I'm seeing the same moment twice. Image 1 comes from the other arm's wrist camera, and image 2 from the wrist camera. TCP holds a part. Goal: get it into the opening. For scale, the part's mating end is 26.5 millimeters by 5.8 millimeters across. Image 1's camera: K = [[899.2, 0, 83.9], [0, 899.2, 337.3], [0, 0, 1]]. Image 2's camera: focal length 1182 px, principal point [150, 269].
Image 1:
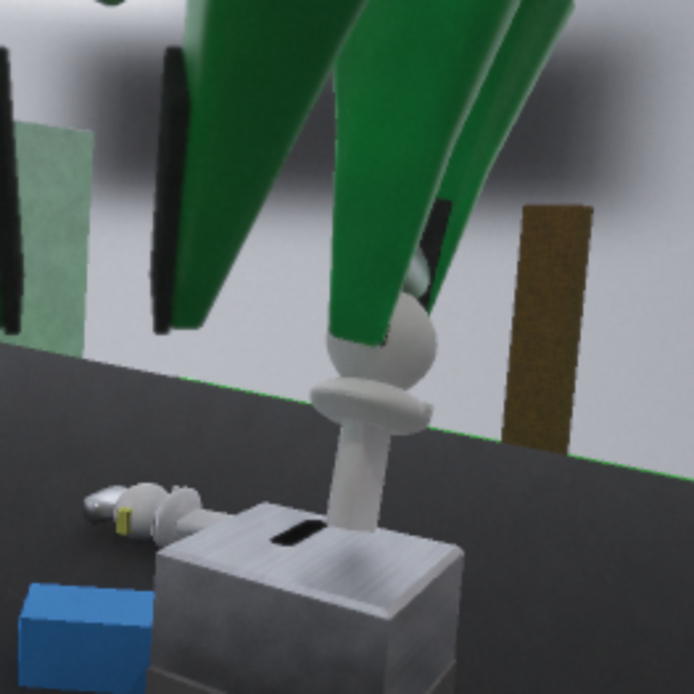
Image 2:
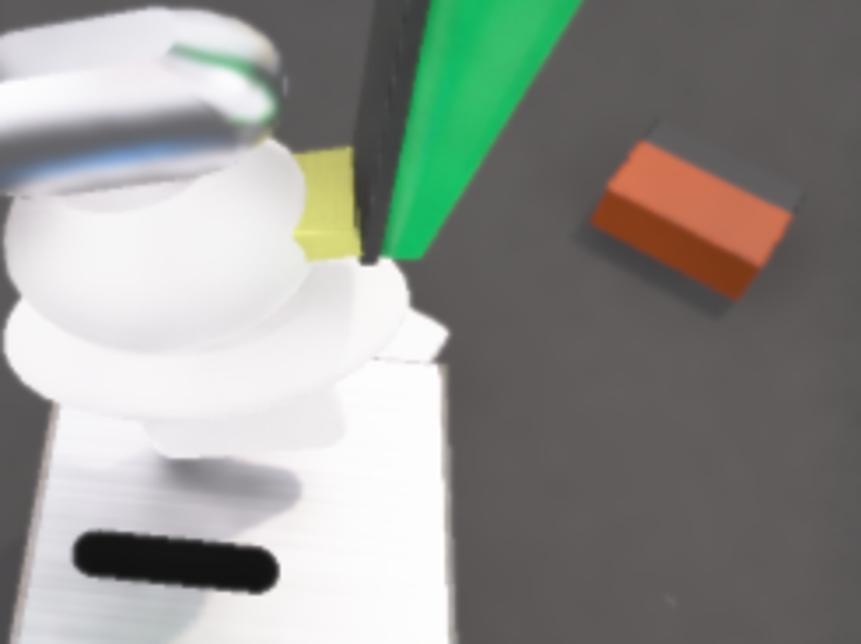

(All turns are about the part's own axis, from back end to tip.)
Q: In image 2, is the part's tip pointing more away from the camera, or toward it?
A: away
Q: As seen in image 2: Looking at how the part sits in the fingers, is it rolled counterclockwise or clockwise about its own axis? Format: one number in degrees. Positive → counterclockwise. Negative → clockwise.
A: -3.8
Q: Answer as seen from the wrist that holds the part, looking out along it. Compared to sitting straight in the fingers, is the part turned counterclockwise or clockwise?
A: clockwise
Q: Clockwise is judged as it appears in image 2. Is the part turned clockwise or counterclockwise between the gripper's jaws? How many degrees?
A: clockwise, 3.8°
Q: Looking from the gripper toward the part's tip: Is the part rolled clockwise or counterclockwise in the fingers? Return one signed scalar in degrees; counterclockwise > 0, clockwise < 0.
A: -3.8
